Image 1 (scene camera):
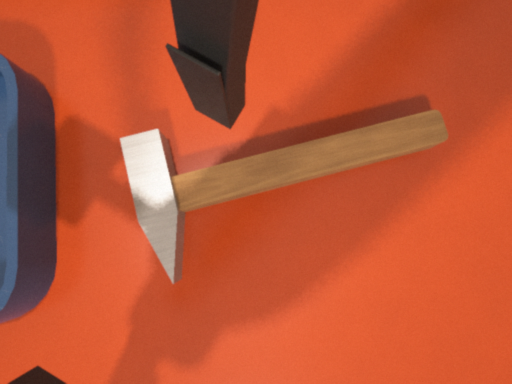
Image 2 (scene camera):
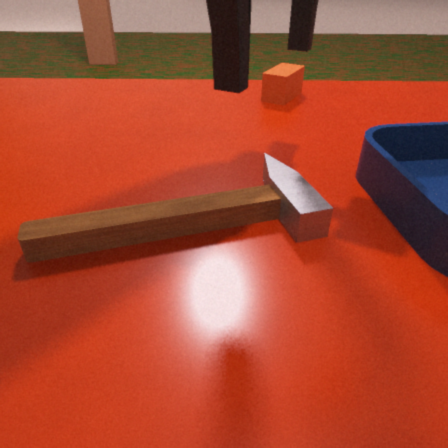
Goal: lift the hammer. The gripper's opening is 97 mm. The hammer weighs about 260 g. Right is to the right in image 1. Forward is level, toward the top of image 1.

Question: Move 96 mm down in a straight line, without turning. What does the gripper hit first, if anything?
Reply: The hammer
